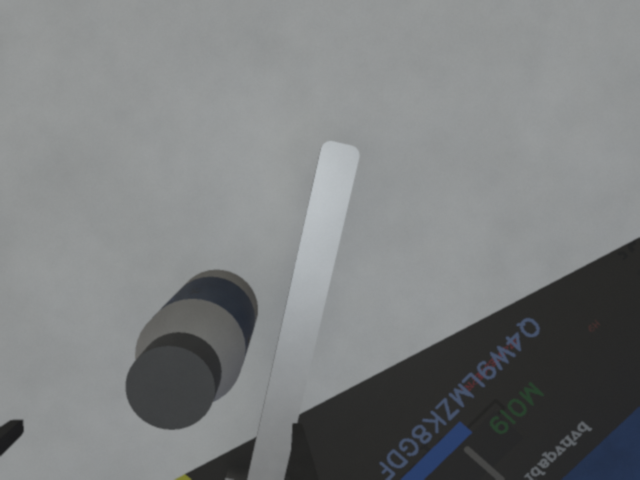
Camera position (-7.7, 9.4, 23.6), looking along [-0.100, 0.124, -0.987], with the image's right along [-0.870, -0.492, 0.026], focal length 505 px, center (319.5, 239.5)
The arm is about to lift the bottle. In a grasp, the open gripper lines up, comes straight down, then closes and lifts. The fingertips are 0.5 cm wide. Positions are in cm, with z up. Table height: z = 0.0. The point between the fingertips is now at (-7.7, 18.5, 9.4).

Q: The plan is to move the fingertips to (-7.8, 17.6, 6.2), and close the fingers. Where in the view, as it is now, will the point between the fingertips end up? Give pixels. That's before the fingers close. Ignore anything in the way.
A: (198, 363)

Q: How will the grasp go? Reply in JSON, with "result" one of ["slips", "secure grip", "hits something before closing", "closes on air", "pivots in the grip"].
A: {"result": "secure grip"}

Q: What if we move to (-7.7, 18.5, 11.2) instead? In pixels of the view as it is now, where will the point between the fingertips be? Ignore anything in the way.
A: (138, 464)

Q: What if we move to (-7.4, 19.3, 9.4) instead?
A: (139, 446)

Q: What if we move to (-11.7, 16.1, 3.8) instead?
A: (312, 352)

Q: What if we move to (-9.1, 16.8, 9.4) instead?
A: (227, 400)

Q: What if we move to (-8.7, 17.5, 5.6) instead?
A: (224, 363)

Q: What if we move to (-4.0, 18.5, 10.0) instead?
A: (34, 381)

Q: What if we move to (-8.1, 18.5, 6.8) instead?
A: (191, 395)
